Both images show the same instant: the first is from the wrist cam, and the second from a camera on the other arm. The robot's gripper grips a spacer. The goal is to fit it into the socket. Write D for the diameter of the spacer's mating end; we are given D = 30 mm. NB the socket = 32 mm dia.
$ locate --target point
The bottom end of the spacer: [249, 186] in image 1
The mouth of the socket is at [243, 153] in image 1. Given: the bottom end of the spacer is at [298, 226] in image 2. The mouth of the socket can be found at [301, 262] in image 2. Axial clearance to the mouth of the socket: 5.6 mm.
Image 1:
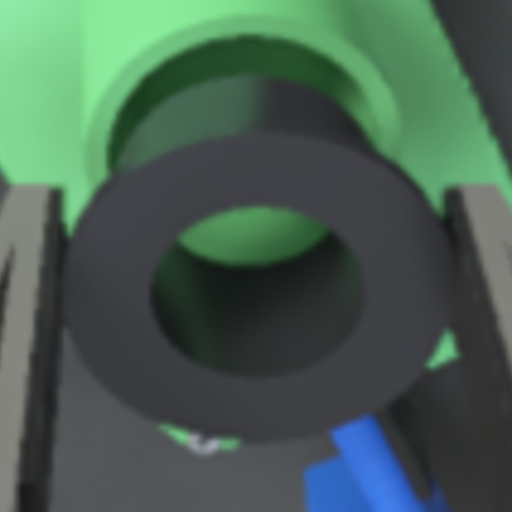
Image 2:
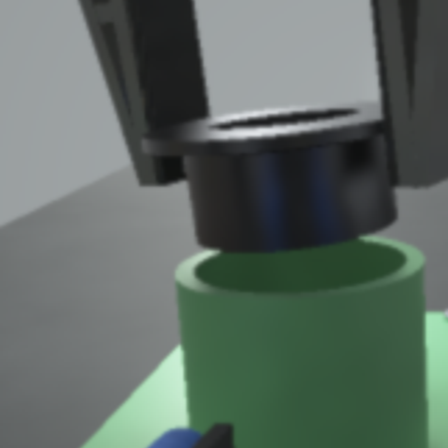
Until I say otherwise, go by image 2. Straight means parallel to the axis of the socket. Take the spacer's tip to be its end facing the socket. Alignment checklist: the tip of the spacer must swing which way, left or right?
left

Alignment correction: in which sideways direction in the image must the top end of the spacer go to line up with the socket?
Right
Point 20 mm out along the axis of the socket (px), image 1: [265, 276]
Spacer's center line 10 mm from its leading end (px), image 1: [254, 251]
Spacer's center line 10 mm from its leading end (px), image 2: [290, 160]
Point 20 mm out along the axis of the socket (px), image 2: [293, 130]
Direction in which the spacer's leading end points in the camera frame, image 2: [0.10, 0.97, 0.21]
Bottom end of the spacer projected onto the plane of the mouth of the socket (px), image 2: [300, 262]
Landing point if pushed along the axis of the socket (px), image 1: [243, 155]
